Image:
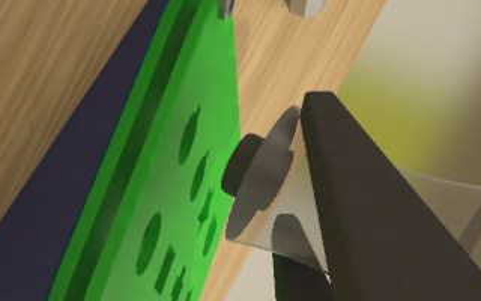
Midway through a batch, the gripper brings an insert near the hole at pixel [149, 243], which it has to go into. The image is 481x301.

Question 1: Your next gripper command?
Swing the insert's rear end 10.3° up in the image and 4.7° farther from the camera, pivoting on its leading end. Shift the insert 19.5 mm down in the image and 4.7 mm closer to the camera. Then slide it straight in.

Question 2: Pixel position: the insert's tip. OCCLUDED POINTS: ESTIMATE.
(236, 161)

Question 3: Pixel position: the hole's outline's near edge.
(140, 244)

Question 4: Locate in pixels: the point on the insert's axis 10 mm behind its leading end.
(285, 185)

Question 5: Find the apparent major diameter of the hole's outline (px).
68

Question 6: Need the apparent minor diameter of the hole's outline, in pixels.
15

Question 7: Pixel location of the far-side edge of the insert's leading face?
(241, 166)

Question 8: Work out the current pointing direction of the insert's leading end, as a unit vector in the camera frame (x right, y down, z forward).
[-0.81, -0.43, 0.40]

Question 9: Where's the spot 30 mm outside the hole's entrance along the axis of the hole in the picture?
(311, 298)

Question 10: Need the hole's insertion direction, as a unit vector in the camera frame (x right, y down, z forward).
[-0.90, -0.27, 0.33]

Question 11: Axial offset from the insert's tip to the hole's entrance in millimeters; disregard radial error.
10.3 mm

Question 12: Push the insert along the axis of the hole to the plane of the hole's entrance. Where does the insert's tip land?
(184, 147)

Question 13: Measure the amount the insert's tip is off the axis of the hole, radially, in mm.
20.0
